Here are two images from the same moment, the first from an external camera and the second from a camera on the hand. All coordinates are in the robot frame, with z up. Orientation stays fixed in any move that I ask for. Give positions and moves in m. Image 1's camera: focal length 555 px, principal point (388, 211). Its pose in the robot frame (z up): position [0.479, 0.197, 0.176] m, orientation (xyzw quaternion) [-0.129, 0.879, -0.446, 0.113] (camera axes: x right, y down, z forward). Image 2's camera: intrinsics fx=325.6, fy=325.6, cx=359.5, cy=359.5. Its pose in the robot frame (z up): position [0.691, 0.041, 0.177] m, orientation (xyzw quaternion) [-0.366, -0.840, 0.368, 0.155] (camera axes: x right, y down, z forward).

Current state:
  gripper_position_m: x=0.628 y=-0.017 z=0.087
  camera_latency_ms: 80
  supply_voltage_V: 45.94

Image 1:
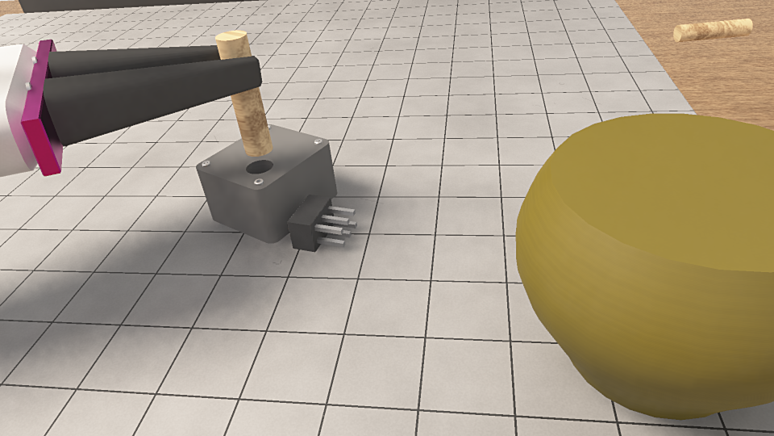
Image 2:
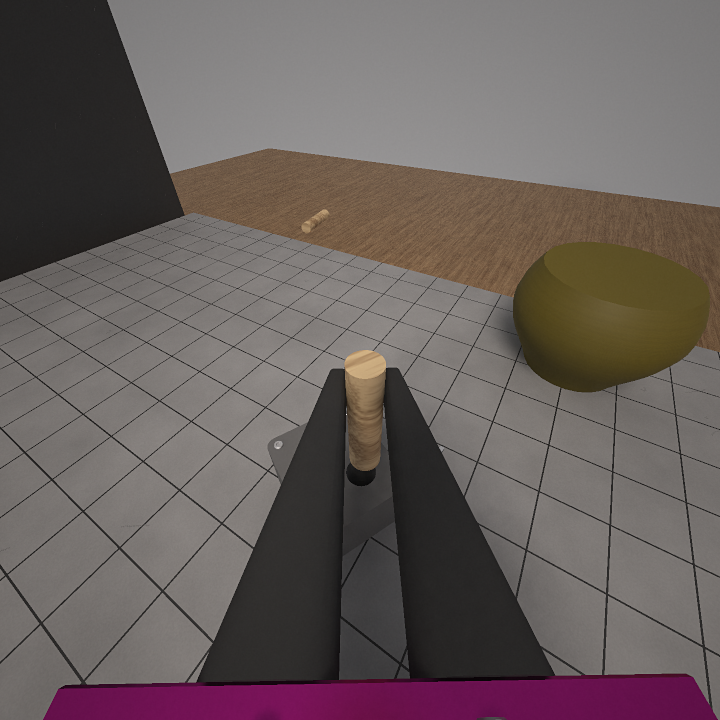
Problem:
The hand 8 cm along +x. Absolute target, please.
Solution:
x=0.708 y=-0.017 z=0.087
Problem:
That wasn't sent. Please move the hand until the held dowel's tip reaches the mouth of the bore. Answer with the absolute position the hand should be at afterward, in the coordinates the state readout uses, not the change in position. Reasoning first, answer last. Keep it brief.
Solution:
Now at x=0.628 y=-0.017 z=0.087
Move by x=0.002 y=0.000 z=-0.010
x: 0.628 + 0.002 = 0.630
y: -0.017 + 0.000 = -0.017
z: 0.087 - 0.010 = 0.077
So: x=0.630 y=-0.017 z=0.077
